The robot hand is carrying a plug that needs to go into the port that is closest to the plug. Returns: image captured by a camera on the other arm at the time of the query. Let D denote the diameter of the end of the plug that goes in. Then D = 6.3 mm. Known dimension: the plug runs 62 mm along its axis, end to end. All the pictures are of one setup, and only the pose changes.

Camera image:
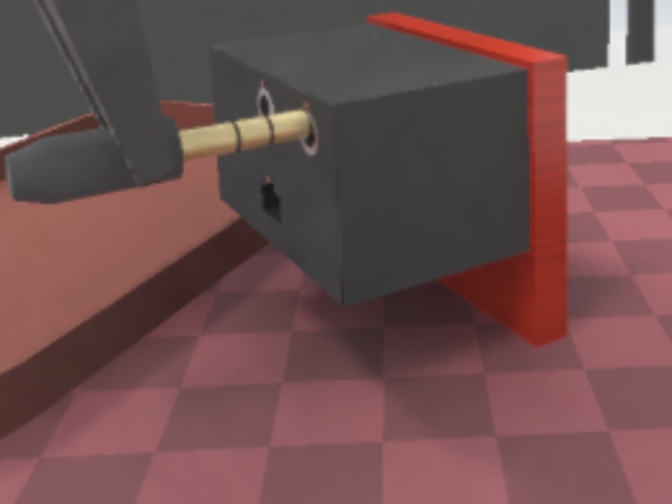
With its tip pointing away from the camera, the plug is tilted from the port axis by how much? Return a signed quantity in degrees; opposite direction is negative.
-2
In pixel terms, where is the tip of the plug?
(307, 123)
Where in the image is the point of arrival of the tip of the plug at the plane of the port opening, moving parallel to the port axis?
(308, 123)

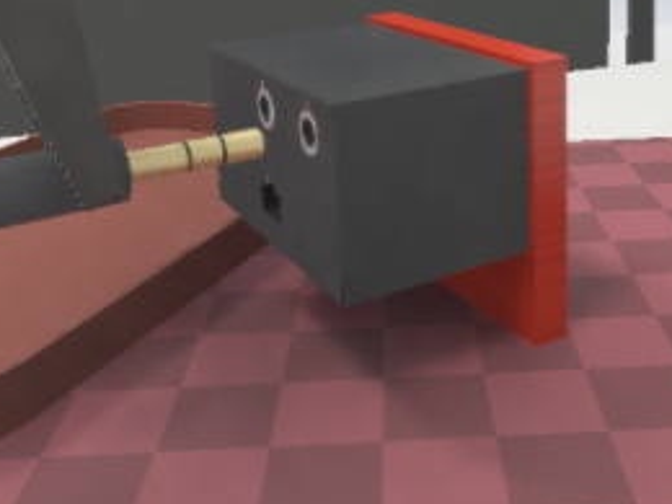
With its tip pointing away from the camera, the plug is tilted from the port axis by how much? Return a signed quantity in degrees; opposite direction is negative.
0
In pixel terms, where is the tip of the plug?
(261, 142)
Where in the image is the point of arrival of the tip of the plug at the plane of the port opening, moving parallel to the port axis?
(308, 132)

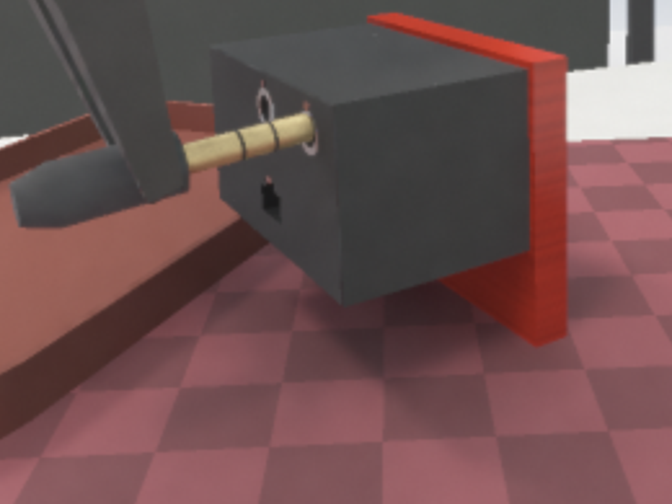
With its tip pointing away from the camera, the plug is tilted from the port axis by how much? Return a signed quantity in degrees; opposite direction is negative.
-1
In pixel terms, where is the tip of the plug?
(310, 126)
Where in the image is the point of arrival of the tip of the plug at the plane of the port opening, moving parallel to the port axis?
(311, 125)

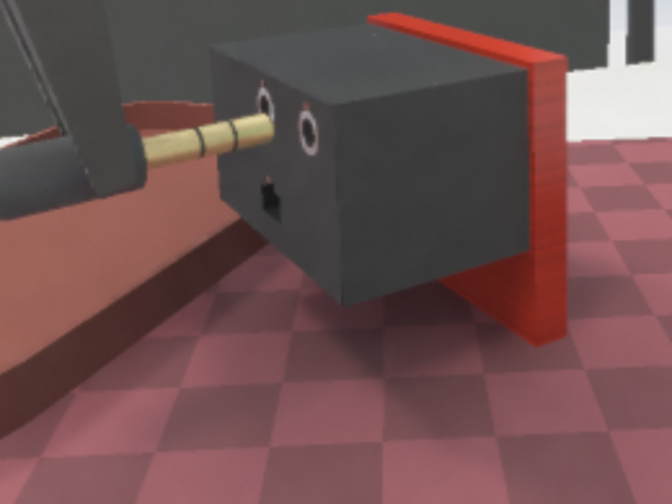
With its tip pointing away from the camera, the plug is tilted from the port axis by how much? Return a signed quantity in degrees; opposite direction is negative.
+5
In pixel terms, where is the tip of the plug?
(269, 127)
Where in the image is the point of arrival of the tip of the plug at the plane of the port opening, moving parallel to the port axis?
(309, 119)
